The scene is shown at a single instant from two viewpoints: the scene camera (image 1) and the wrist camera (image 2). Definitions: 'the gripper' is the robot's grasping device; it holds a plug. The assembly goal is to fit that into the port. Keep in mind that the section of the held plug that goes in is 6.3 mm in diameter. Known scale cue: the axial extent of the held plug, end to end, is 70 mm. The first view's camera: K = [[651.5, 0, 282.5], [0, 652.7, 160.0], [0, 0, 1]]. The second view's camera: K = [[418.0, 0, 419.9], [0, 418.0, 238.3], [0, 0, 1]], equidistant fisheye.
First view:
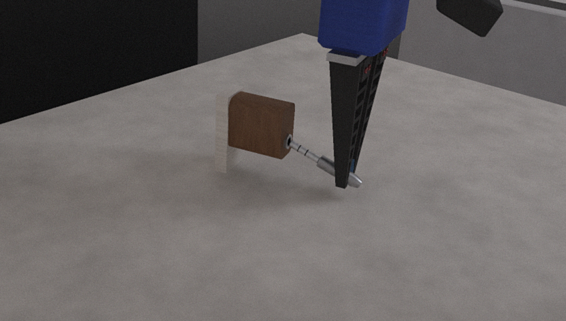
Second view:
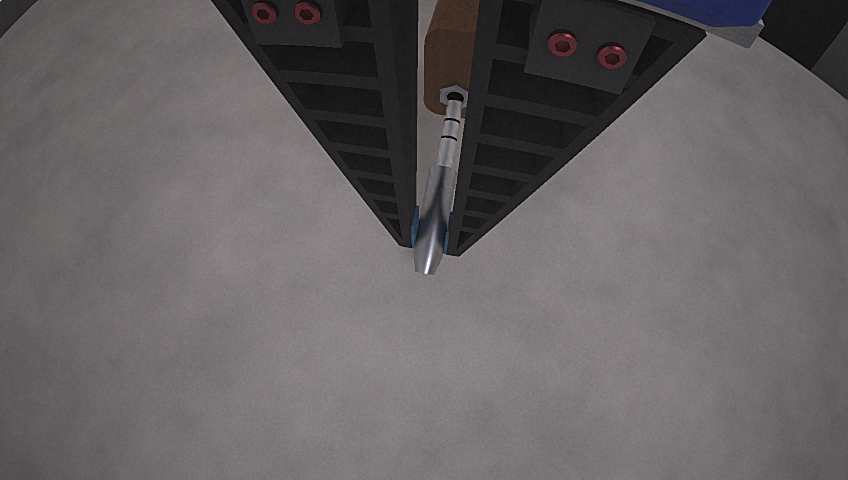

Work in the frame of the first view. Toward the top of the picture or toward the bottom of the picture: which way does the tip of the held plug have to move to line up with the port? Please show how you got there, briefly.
Tip at [289, 142], port at [289, 141]
Gap along the axis ≈ 0.9 mm
Pushed straight in, it lands at [289, 142]
Its miss has a component of 1.0 px toward the bottom of the picture
Scale that way ≈ 1.16 px/mm
Offset = 1.0 / 1.16 = 0.9 mm
So: up
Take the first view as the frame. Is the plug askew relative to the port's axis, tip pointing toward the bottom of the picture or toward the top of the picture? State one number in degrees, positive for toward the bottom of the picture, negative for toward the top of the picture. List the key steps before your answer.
Tip at [289, 142]
50 mm back along its center line: [339, 172]
If it were straight, that would be at [344, 156]
The difference has a component of 17.0 px toward the bottom of the picture
At about 1.19 px/mm, that's 17.0 / 1.19 = 14.3 mm
Its rear end leans asin(14.3 / 50) = 17° that way, so its tip points toward the top of the picture
So: -17
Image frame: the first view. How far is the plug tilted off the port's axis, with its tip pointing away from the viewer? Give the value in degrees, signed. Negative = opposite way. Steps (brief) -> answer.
If it were straight, the plug would be seen about 71° from end-on
It's seen about 80° from end-on
Its rear end leans 80 - 71 = 9° away from the viewer, so its tip points toward the viewer
So: -9
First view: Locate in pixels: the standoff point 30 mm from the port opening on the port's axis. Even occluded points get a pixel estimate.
[321, 149]
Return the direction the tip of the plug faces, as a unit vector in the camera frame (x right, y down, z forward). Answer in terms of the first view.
[-0.84, -0.51, 0.16]
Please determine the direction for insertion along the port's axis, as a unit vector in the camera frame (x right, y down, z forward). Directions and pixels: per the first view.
[-0.91, -0.23, 0.33]
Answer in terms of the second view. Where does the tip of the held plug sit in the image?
[455, 101]
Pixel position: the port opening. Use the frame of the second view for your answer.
[455, 97]
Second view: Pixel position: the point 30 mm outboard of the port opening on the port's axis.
[443, 155]
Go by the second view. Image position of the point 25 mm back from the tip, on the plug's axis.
[445, 158]
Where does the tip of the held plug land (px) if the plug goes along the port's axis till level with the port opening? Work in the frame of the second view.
[456, 99]
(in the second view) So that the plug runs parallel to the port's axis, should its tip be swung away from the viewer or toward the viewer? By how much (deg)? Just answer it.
19° away
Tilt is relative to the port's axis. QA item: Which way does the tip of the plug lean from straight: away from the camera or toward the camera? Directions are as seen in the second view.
The tip leans 19° toward the camera.
